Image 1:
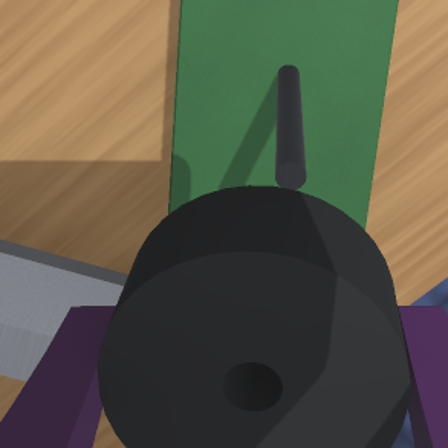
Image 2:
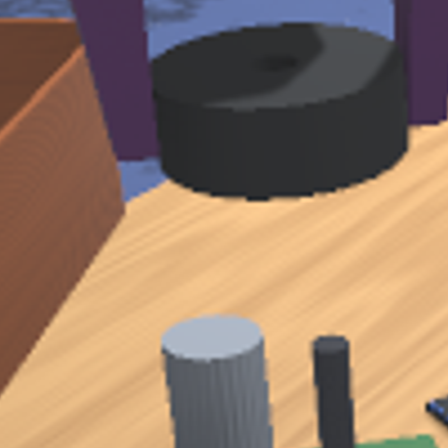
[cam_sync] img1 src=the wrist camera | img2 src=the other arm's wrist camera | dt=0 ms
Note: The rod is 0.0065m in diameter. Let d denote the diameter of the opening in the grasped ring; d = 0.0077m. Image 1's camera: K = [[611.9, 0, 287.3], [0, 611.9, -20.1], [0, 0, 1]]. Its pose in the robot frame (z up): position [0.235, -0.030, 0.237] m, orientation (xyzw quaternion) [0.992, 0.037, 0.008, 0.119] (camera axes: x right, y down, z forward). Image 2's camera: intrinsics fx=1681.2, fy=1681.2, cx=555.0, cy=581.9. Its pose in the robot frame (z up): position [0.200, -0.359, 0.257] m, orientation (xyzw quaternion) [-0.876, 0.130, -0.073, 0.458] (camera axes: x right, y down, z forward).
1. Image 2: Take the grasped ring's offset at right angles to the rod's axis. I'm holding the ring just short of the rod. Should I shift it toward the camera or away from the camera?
I should shift it away from the camera.
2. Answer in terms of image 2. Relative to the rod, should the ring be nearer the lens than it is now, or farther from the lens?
Farther
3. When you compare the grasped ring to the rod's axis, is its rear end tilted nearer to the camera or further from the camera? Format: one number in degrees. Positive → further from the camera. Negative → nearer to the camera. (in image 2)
-0.6
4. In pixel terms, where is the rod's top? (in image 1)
(290, 176)
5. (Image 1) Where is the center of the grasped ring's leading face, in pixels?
(261, 302)
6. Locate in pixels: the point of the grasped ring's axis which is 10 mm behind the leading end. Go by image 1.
(255, 359)
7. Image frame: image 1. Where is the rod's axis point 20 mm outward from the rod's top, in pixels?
(292, 240)
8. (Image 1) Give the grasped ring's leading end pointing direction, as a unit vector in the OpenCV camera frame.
[0.04, -0.24, 0.97]
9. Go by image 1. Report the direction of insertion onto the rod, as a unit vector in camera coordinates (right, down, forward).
[-0.01, -0.24, 0.97]
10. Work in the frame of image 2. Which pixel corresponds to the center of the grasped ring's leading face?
(285, 151)
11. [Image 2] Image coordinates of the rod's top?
(330, 343)
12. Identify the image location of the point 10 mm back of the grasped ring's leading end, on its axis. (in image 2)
(277, 90)
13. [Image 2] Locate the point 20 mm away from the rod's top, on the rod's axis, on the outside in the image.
(321, 234)
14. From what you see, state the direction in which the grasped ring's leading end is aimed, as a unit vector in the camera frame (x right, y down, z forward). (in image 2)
[0.03, 0.81, 0.58]
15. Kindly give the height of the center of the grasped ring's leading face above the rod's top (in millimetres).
35 mm
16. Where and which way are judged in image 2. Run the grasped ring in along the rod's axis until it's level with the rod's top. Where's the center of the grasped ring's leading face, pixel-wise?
(302, 347)
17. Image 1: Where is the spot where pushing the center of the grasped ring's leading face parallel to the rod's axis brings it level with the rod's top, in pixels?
(267, 175)
